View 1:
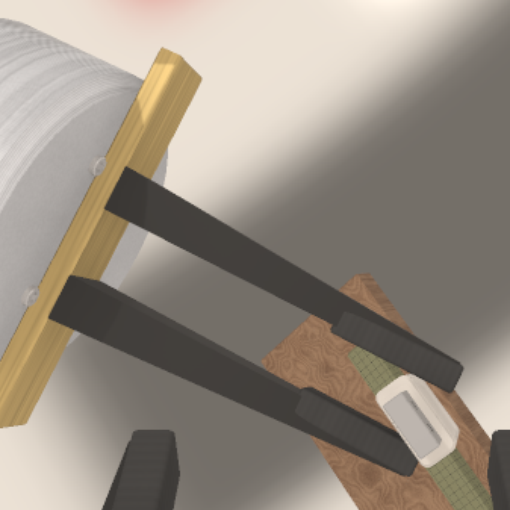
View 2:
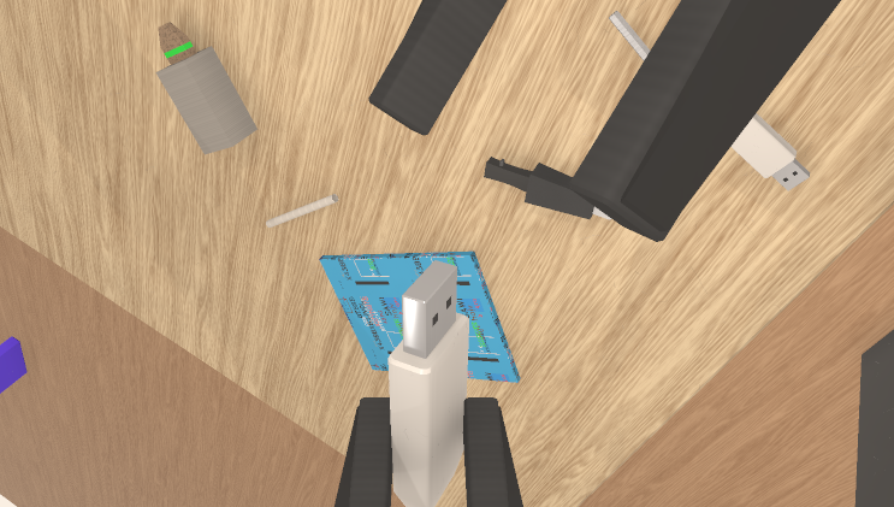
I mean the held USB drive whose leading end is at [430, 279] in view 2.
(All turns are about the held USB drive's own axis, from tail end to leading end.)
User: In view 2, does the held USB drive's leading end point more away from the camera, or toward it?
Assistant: toward

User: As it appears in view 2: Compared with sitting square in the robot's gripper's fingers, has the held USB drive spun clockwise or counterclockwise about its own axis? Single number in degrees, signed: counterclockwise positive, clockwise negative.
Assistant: -27
